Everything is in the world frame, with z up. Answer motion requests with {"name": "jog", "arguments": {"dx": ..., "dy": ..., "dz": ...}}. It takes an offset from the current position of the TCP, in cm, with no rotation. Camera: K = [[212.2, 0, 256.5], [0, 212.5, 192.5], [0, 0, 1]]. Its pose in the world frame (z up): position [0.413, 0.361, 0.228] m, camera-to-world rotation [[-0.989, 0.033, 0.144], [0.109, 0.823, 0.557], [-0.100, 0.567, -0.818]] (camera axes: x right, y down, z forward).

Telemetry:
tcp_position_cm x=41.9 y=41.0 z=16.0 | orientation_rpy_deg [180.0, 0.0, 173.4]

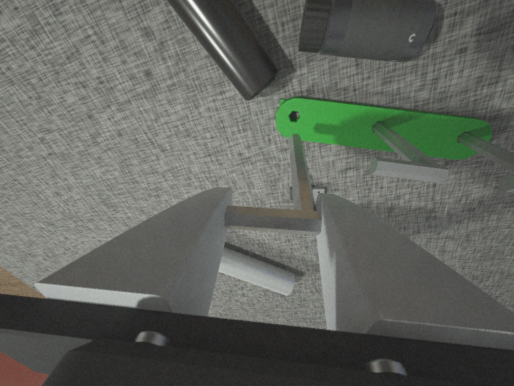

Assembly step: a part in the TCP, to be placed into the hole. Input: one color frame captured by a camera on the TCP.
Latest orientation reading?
[180.0, 0.0, 173.4]
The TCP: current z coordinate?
16.0
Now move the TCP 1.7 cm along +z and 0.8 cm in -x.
{"name": "jog", "arguments": {"dx": -0.8, "dy": 0.0, "dz": 1.7}}
